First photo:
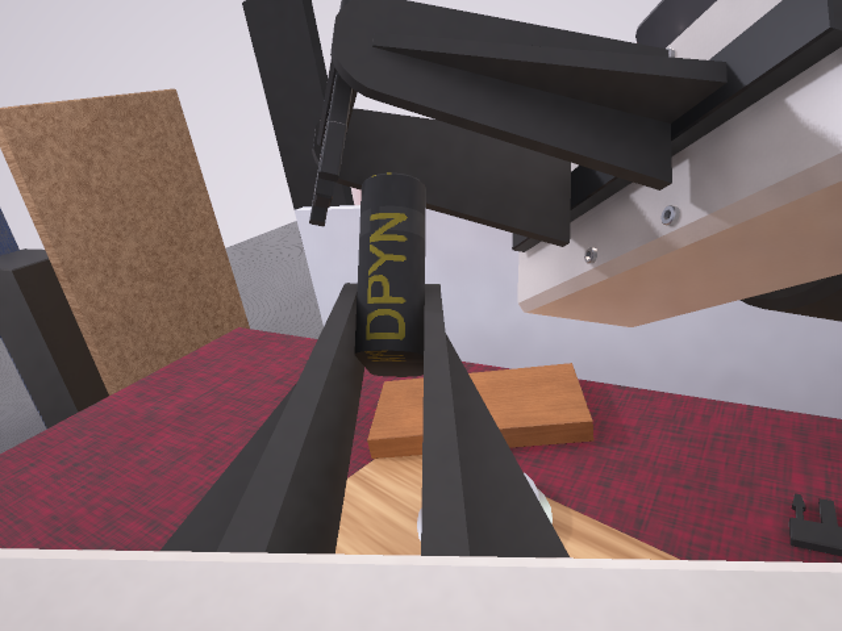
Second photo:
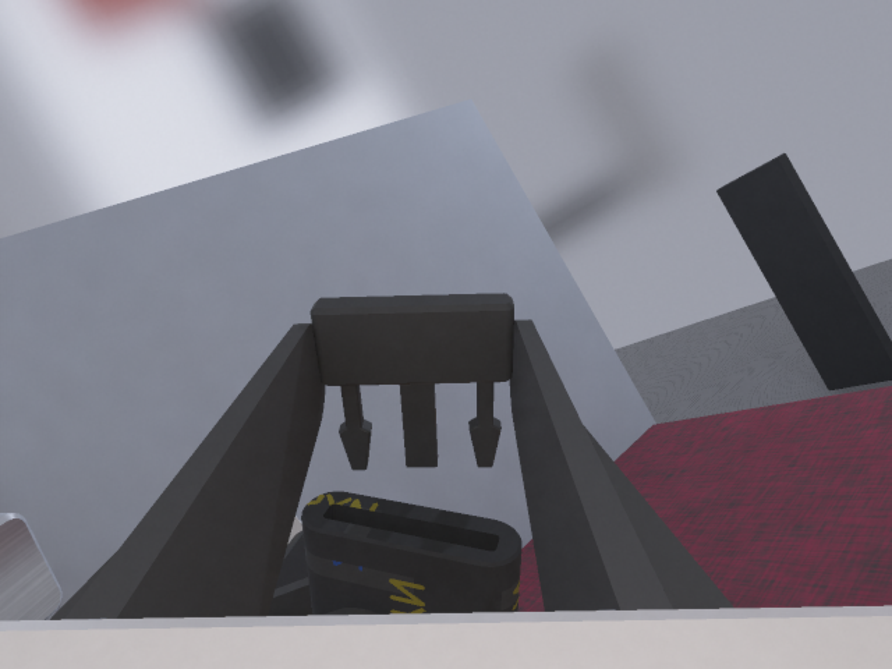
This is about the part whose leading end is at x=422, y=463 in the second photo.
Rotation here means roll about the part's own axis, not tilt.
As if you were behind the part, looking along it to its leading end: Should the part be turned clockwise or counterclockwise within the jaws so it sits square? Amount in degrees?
0.6° counterclockwise
